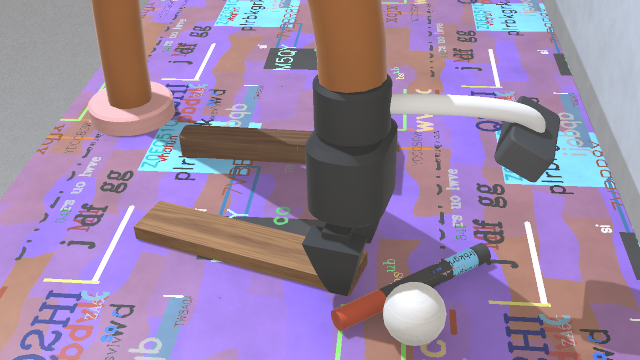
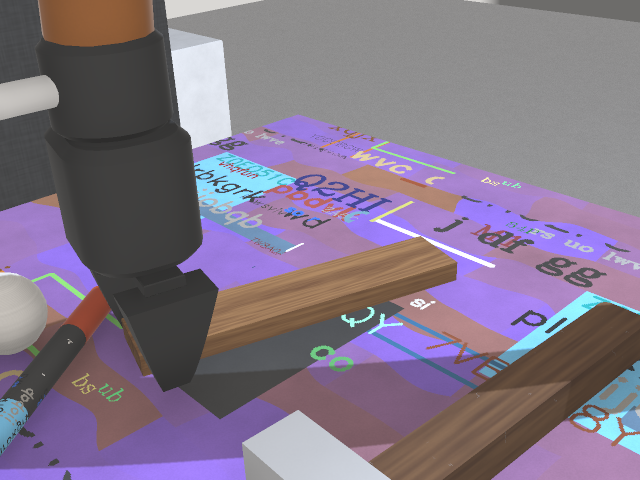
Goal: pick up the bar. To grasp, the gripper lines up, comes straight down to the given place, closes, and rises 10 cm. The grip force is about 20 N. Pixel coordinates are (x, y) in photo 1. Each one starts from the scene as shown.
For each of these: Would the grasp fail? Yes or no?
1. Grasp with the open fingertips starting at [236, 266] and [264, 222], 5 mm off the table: No
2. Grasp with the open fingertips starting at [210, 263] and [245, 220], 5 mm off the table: No
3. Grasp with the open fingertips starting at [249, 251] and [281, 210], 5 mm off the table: Yes
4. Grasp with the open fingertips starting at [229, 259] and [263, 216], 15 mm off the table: Yes
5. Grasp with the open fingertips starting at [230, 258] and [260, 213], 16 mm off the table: Yes
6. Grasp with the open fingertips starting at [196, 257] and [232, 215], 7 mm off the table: No
